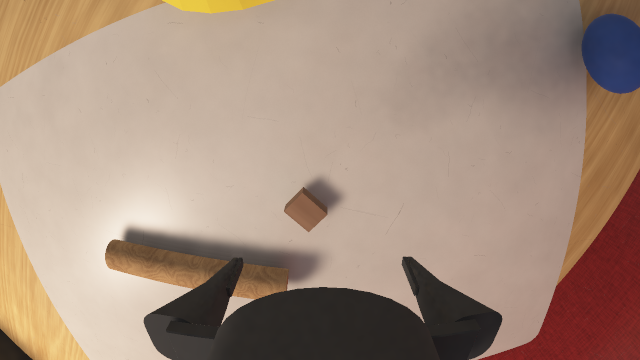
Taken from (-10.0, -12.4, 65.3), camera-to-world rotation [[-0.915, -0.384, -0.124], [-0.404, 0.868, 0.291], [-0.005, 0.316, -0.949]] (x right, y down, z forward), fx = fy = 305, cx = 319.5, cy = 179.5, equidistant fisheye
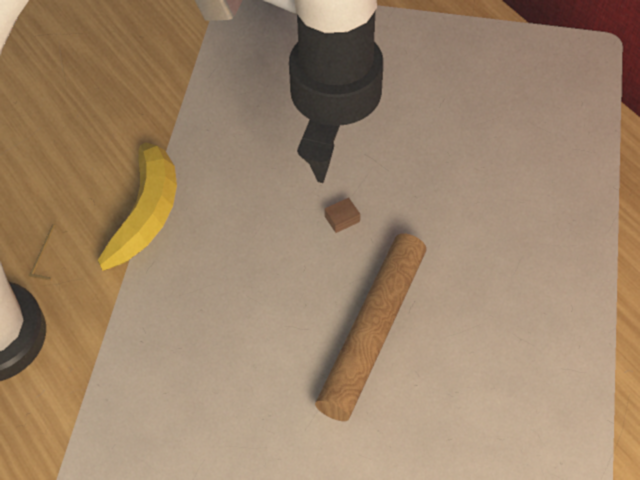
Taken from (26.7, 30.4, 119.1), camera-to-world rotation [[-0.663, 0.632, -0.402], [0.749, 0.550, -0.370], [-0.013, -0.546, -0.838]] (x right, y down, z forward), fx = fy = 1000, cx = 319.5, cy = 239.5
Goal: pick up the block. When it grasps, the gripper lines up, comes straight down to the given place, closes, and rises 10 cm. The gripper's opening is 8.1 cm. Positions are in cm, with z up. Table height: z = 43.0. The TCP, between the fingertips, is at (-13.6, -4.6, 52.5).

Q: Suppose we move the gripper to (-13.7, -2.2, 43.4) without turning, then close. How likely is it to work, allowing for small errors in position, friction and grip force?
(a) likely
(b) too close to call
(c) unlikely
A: c

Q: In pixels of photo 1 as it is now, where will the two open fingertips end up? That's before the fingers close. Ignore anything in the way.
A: (261, 221) and (361, 221)

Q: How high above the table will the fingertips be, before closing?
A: 0.4 cm

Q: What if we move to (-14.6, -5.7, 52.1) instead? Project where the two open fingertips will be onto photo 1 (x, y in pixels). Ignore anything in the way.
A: (270, 249) and (427, 246)

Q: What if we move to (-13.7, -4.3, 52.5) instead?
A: (244, 266) and (402, 265)

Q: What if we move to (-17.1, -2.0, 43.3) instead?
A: (299, 238) and (396, 236)

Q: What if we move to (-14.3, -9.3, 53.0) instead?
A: (289, 192) and (466, 190)
